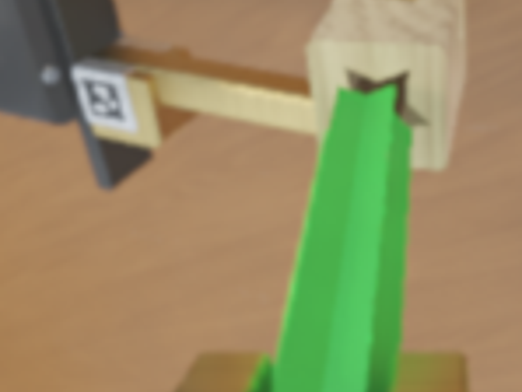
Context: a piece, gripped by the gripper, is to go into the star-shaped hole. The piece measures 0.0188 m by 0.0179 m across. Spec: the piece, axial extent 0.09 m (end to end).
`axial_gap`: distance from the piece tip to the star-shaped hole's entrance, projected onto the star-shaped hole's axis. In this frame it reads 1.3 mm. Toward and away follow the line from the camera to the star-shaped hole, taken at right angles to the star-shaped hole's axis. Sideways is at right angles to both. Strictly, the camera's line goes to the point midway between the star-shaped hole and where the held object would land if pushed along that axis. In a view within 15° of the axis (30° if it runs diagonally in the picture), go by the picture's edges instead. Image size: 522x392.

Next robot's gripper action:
Swing the piece's rear end 7° to the left, pivoting on its tip. Move the piece 1 mm to the right and 3 mm nearer to the camera. Then slide it straight in.
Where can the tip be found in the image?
(368, 118)
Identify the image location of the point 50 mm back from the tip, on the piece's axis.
(345, 283)
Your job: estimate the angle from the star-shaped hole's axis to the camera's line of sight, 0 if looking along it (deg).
31°
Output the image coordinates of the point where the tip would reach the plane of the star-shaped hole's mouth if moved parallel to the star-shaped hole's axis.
(369, 115)
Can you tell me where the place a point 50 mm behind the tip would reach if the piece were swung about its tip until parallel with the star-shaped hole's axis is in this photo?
(308, 273)
